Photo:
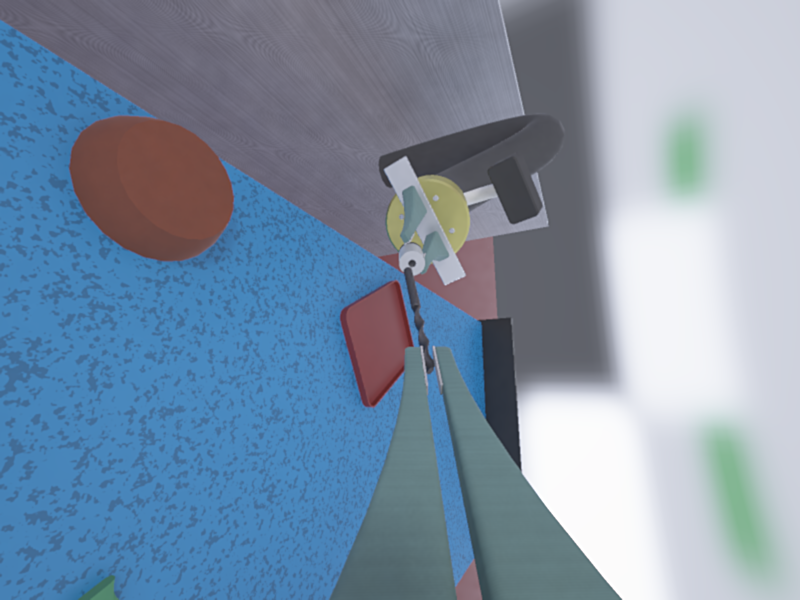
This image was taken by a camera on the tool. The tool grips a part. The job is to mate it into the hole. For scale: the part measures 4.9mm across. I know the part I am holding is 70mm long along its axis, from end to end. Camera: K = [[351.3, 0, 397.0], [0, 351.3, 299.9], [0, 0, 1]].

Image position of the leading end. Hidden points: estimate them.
(407, 270)

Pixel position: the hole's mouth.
(412, 263)

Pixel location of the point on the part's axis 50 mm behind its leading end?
(422, 334)

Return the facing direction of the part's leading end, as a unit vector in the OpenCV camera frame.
[-0.11, -0.65, 0.75]

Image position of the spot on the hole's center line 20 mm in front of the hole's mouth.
(414, 274)

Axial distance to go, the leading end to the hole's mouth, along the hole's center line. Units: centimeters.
2.5 cm

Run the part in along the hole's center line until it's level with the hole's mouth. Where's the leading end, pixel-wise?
(406, 256)

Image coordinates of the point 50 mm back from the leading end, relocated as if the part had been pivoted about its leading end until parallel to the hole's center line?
(412, 308)

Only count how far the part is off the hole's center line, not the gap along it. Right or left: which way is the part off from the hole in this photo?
It's off to the left.

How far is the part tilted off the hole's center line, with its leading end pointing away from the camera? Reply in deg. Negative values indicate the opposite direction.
-17.3

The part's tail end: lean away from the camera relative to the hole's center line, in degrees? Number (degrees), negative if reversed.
17.3

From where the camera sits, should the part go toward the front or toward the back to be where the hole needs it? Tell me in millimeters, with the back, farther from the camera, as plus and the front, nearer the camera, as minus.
+5 mm

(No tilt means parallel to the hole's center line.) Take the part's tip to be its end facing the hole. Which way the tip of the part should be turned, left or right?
It should be turned to the right.

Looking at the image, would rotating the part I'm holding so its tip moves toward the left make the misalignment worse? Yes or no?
Yes

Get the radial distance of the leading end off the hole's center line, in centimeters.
0.6 cm
